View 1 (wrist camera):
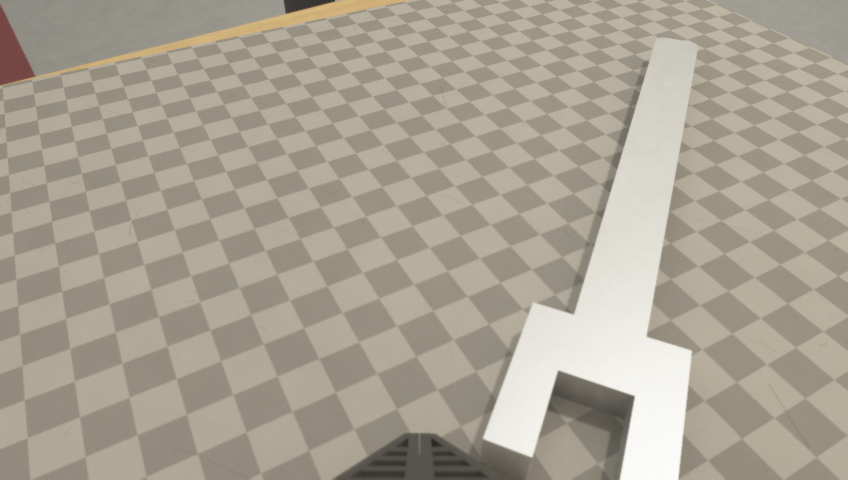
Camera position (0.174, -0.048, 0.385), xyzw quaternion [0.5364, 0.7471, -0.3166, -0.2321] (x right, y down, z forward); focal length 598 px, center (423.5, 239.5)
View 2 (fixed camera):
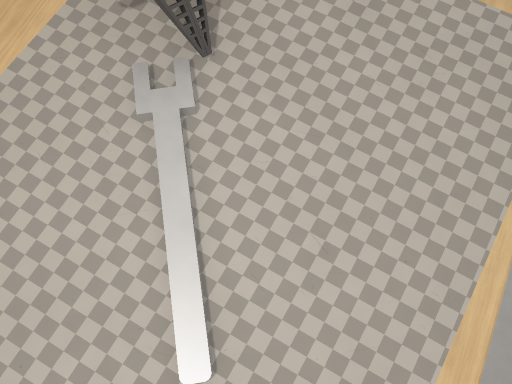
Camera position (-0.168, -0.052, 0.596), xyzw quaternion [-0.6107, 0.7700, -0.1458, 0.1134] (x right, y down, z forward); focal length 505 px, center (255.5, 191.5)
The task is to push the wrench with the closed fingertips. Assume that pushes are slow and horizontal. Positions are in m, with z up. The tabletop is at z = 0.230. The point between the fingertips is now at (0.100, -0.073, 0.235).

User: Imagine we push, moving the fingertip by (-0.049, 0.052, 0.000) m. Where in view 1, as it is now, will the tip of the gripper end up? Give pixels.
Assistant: (632, 351)

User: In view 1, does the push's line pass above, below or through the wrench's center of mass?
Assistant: Below it

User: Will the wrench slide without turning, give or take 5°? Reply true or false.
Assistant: false

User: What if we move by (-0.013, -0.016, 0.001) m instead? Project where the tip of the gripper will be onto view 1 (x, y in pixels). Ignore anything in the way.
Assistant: (379, 382)

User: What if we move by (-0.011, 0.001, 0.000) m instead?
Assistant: (435, 410)

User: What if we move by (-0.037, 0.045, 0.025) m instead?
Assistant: (626, 321)

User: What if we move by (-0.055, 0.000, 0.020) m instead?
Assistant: (479, 251)
